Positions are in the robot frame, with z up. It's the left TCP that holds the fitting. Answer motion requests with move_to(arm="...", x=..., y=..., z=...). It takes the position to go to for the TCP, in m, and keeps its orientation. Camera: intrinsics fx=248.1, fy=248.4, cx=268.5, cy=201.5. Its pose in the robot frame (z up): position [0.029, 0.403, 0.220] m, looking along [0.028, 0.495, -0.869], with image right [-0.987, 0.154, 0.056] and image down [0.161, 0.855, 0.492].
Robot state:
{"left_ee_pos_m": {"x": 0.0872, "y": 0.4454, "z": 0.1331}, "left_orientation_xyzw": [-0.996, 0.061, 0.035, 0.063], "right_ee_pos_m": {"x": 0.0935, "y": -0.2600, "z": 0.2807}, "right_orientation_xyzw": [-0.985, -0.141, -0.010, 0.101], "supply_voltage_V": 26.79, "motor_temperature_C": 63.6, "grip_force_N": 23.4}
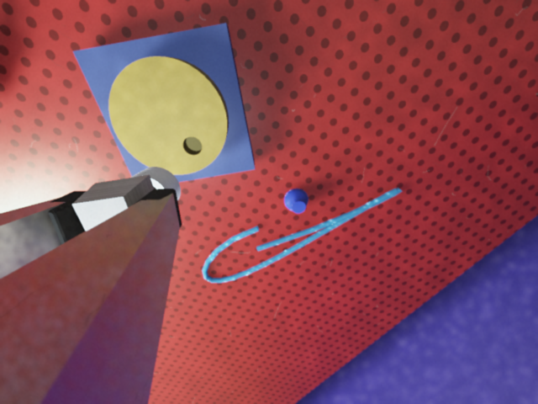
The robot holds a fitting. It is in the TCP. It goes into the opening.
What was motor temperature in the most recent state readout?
63.6 C
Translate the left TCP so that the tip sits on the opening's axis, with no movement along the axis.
move_to(arm="left", x=0.0871, y=0.4453, z=0.1331)
